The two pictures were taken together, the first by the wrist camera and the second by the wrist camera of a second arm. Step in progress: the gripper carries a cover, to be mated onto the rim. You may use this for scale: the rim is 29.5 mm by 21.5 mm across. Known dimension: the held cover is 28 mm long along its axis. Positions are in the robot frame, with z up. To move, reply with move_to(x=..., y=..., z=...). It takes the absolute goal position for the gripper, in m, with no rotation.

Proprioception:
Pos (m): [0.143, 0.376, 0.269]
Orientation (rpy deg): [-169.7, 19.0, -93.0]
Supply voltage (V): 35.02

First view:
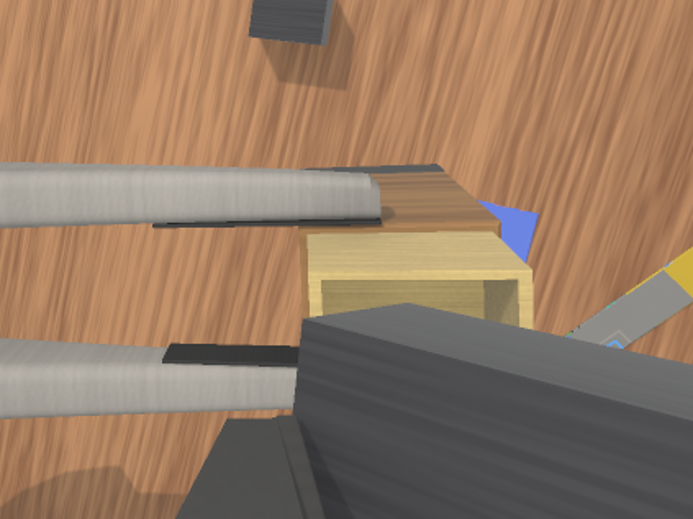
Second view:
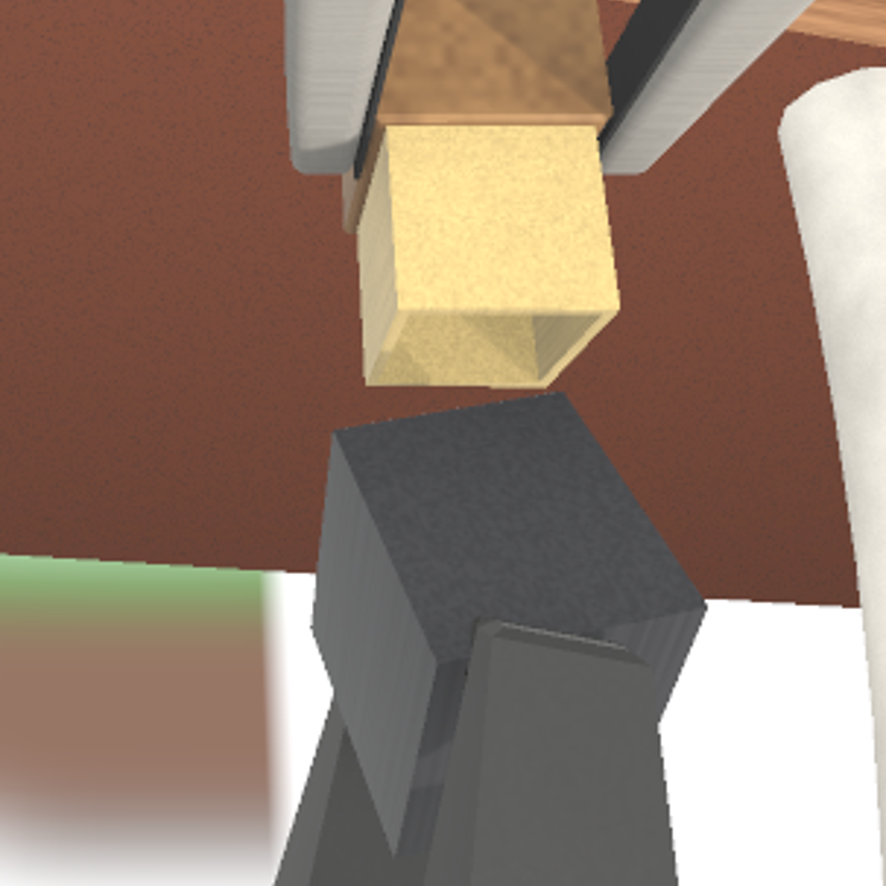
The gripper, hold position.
move_to(x=0.143, y=0.376, z=0.269)
